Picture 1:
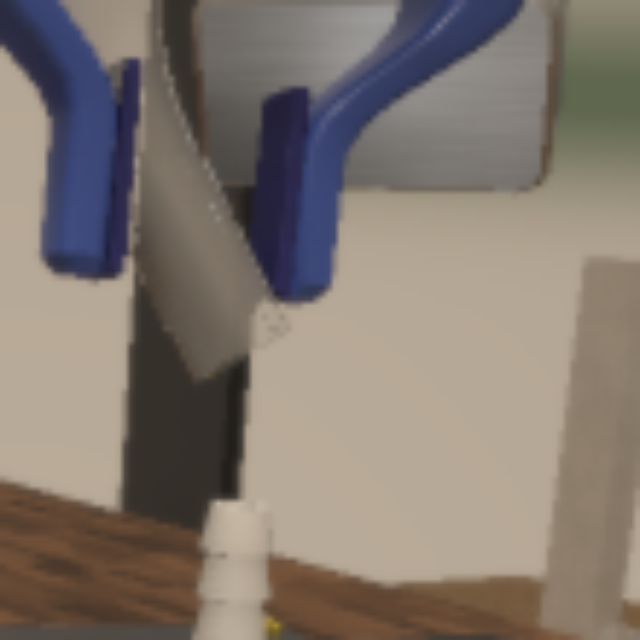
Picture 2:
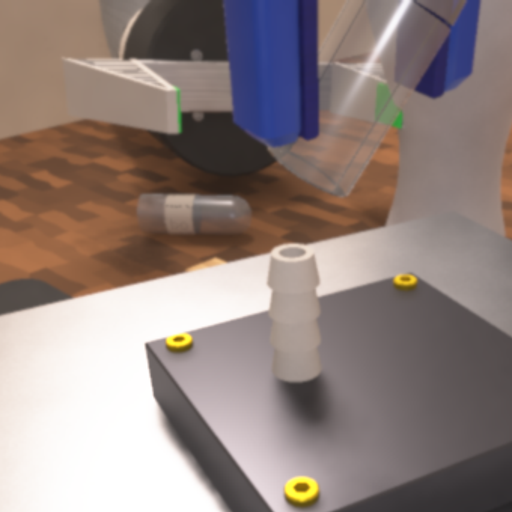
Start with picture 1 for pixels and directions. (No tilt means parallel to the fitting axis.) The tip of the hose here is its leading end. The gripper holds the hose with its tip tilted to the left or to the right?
The tip is tilted to the right.
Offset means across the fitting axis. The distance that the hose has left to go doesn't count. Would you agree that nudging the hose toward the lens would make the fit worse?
No
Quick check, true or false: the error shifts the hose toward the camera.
False
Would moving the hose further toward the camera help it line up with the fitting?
Yes
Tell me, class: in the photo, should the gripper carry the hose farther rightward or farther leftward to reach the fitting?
It should carry it farther rightward.
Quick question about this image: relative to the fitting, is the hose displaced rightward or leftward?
It's displaced leftward.
